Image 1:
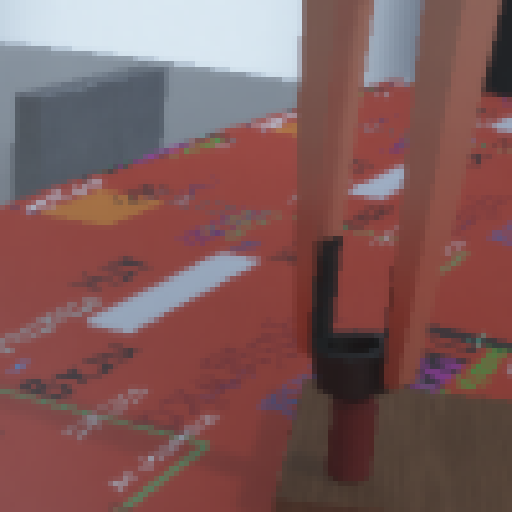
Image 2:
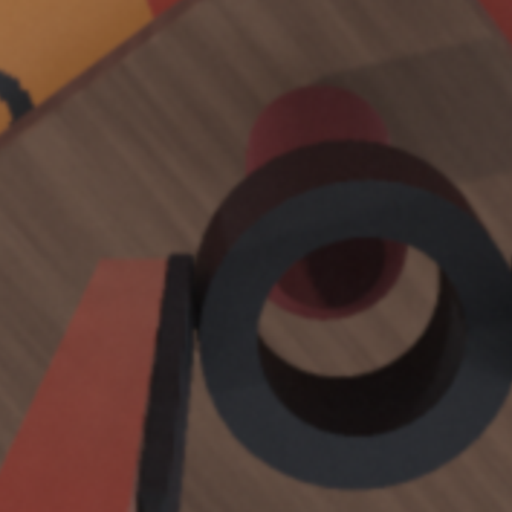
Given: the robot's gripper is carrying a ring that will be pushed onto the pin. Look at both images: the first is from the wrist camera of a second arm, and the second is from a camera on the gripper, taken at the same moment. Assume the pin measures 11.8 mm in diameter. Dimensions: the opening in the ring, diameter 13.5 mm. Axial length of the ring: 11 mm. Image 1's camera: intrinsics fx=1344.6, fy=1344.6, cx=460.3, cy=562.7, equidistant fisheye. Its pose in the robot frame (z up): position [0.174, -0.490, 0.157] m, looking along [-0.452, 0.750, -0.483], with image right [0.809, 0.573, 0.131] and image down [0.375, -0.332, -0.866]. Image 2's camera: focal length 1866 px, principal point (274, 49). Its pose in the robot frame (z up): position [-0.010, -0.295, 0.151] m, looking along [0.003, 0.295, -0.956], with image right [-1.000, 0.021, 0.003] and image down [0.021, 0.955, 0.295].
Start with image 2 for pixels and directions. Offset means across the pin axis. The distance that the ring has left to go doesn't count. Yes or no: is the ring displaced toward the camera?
No
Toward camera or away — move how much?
1 mm toward the camera.
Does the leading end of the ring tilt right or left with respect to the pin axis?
Left
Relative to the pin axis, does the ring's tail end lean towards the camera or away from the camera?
Towards
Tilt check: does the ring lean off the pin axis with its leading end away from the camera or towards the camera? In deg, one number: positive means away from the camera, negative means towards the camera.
5
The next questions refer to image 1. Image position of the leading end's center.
(355, 383)
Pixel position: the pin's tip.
(355, 397)
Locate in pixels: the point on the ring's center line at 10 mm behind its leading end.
(354, 345)
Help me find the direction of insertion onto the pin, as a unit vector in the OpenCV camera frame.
[-0.13, 0.87, 0.48]
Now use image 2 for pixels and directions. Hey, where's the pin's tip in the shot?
(326, 255)
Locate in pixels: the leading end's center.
(342, 284)
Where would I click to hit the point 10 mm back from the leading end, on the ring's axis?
(361, 335)
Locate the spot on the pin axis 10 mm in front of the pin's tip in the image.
(330, 316)
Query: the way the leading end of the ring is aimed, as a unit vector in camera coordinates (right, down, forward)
[-0.09, -0.20, 0.98]
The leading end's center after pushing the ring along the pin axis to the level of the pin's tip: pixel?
(340, 265)
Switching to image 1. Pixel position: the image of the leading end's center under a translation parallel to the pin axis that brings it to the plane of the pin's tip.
(354, 395)
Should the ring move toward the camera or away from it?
toward
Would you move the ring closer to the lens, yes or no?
Yes
